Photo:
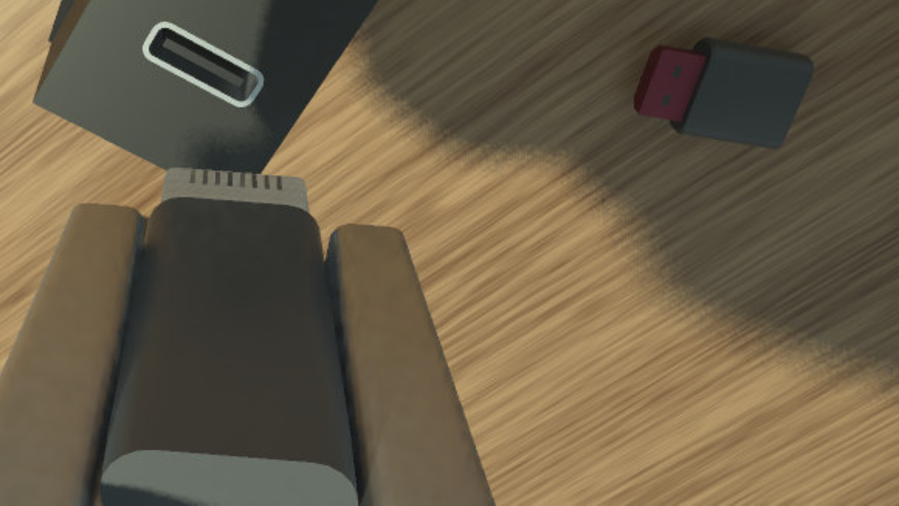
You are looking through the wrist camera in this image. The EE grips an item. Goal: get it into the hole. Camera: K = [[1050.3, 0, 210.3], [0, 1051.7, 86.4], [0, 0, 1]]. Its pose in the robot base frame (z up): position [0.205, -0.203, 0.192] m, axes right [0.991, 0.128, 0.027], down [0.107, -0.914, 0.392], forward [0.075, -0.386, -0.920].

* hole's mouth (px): (203, 65)
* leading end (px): (234, 189)
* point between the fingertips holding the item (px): (232, 265)
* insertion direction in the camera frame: [-0.03, -0.39, 0.92]
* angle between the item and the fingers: 22°
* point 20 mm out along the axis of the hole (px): (207, 128)
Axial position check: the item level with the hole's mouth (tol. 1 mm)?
no
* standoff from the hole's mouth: 31 mm
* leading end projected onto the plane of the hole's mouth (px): (223, 78)
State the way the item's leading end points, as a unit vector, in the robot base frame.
[0.06, -0.06, -1.00]
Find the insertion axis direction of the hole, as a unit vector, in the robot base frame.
[0.00, 0.00, -1.00]
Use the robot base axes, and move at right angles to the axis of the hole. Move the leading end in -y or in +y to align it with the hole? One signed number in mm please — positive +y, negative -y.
2
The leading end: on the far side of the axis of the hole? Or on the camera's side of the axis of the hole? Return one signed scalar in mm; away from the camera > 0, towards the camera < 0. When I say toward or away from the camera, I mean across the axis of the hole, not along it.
2
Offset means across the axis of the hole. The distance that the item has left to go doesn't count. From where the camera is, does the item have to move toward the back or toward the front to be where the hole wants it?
front
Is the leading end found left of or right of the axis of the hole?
right
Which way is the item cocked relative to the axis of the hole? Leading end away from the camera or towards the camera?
away
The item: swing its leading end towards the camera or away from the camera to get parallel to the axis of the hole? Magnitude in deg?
4° towards
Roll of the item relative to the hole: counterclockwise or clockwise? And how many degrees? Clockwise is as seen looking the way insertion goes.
26° counterclockwise
